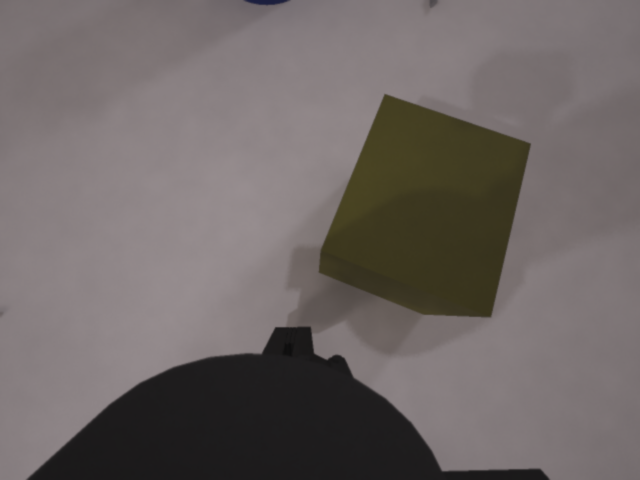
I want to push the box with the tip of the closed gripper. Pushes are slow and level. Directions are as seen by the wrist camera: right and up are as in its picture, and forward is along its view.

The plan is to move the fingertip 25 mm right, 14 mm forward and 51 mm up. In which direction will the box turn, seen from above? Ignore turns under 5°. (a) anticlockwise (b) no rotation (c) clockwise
c

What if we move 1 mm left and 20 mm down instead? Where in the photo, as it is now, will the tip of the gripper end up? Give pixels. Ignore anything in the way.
(291, 368)
